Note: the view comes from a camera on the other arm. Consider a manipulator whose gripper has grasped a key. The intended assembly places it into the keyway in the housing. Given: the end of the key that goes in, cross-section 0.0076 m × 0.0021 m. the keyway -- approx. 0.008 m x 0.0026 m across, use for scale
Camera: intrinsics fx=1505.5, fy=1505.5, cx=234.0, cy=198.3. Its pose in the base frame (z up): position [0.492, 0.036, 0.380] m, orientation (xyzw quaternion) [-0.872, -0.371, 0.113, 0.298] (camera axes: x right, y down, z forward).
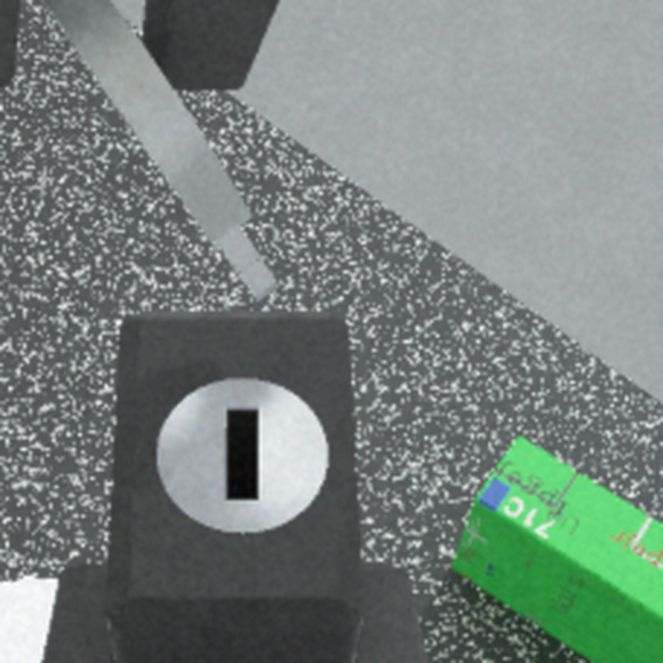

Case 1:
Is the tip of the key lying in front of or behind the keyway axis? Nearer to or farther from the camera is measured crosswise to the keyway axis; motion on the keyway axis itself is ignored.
Behind

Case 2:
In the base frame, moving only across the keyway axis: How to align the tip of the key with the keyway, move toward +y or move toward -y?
-y

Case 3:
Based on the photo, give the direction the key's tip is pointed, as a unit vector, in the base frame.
[0.11, 0.32, -0.94]

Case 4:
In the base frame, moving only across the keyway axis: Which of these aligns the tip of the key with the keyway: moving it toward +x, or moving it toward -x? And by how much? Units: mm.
9 mm +x

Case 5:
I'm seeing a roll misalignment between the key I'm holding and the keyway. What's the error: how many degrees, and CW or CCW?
30° CCW

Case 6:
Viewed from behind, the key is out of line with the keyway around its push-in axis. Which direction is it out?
Counterclockwise

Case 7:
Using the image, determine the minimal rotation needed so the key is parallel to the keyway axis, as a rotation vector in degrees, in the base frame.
[-17, 6, 0]

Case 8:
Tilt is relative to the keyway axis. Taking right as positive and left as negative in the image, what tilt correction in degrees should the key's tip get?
-16°

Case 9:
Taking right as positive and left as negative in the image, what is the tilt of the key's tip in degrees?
16°

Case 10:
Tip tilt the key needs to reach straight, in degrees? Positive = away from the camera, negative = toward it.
-9°

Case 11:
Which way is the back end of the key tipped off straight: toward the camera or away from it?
The back end is tipped toward the camera.

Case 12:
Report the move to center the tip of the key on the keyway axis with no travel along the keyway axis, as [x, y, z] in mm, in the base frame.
[8.5, -10.3, -0.1]

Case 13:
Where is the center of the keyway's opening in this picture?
(242, 453)

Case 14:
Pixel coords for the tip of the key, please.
(258, 281)

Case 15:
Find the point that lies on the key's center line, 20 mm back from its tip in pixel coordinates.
(183, 165)

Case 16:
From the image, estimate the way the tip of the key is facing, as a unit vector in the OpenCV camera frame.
[0.28, 0.46, 0.84]

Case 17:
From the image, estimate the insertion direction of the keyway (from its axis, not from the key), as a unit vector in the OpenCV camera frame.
[0.00, 0.60, 0.80]

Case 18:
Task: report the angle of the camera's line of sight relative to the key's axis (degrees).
29

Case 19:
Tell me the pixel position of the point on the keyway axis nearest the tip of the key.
(242, 425)

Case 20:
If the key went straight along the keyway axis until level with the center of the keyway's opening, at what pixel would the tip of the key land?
(258, 312)
